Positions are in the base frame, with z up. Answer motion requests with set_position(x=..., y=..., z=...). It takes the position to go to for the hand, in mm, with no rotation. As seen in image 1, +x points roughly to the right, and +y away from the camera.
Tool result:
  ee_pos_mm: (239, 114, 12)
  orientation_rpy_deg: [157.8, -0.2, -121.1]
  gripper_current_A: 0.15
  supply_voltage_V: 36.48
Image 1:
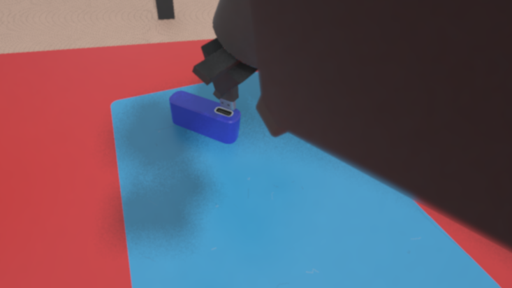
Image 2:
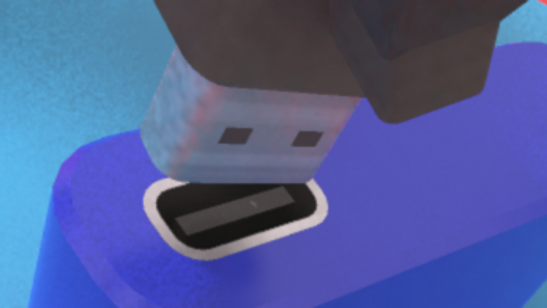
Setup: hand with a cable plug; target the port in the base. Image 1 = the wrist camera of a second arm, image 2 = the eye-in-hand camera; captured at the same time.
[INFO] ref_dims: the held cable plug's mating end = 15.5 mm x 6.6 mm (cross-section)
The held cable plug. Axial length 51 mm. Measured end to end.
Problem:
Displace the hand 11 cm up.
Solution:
set_position(x=239, y=114, z=122)
